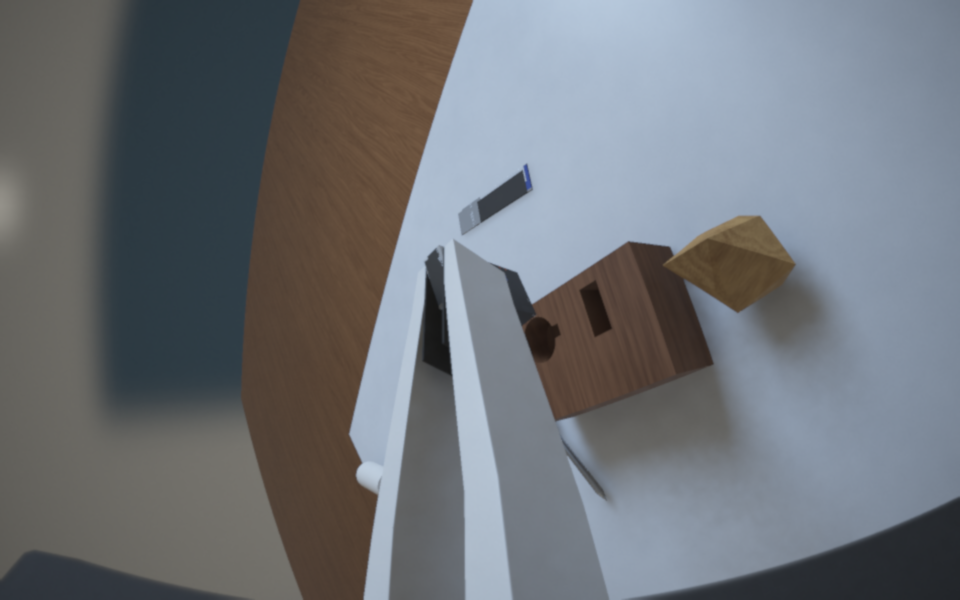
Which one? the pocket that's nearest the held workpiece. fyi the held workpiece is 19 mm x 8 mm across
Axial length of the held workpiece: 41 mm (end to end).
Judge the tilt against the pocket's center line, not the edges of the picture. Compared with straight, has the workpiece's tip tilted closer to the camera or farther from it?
Farther from the camera.

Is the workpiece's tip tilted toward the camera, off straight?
No.

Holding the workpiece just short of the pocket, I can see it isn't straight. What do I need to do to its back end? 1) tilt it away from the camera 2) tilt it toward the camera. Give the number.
1

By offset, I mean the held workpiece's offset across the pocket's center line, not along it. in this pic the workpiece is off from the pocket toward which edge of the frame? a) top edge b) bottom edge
a

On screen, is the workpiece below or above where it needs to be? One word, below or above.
above

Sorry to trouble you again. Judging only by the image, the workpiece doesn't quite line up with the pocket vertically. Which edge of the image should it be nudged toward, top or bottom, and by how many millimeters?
Bottom, 4.4 mm

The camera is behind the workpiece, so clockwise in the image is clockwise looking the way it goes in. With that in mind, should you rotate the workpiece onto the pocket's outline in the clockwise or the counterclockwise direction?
Rotate it in the clockwise direction.

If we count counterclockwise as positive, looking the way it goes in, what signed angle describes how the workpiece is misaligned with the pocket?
12°

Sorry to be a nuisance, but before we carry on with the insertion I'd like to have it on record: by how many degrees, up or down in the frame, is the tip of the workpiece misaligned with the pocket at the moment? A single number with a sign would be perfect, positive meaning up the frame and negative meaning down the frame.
-11°

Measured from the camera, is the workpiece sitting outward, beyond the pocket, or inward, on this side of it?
Outward

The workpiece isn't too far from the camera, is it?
Yes, it is.

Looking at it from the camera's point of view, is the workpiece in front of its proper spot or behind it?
behind
